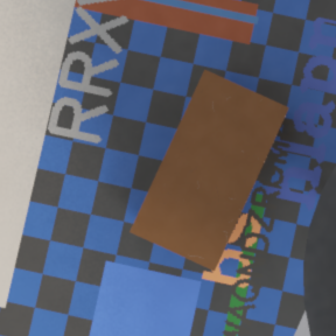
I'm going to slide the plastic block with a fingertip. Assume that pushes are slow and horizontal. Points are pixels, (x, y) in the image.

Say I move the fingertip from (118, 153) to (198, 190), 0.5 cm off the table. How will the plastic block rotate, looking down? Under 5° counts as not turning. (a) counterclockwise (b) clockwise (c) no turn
a
